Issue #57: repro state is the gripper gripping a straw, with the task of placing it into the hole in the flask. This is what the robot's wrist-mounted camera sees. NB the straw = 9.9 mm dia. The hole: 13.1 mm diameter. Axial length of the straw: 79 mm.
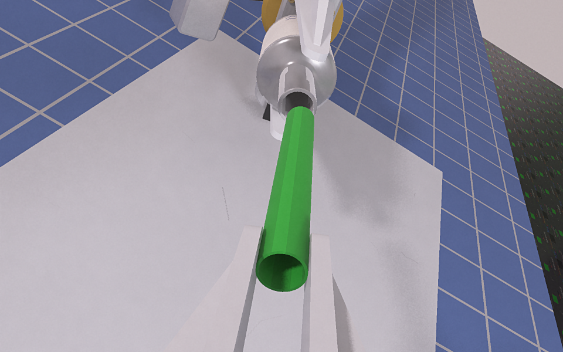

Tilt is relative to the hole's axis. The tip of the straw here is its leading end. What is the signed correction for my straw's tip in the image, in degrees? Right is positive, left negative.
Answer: -3°

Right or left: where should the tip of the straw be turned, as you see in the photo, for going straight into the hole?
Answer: left

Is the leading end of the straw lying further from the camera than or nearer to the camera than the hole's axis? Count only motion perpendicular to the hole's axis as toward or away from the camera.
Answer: Nearer

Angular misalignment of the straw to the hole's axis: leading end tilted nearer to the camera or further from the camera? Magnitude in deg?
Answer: Further, 4 deg

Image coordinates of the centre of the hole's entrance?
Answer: (297, 107)

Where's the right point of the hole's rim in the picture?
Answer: (313, 106)

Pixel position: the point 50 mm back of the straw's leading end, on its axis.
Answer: (291, 192)

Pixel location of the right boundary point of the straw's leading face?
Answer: (314, 119)

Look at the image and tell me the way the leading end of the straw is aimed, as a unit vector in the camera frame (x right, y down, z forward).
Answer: [0.09, -0.48, 0.87]

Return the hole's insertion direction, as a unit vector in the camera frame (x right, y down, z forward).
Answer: [0.03, -0.53, 0.85]

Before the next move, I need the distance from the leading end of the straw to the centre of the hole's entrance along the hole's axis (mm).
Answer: 23.8 mm

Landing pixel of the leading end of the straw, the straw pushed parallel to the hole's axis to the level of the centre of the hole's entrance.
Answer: (299, 94)
